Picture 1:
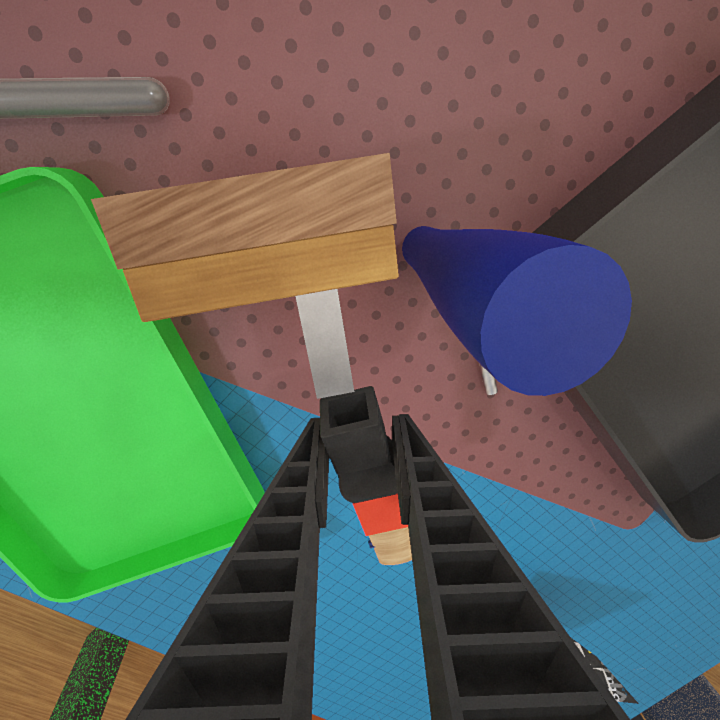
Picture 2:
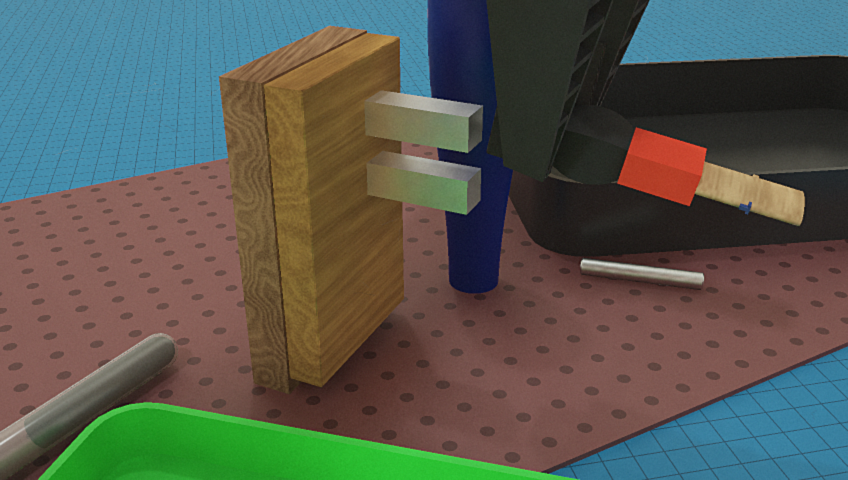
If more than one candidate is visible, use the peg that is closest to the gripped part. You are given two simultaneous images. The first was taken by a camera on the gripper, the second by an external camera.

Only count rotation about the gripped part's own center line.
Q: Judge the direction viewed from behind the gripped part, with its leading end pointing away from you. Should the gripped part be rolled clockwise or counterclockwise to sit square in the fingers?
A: counterclockwise
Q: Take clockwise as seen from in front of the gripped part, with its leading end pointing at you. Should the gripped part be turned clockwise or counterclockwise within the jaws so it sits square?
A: clockwise
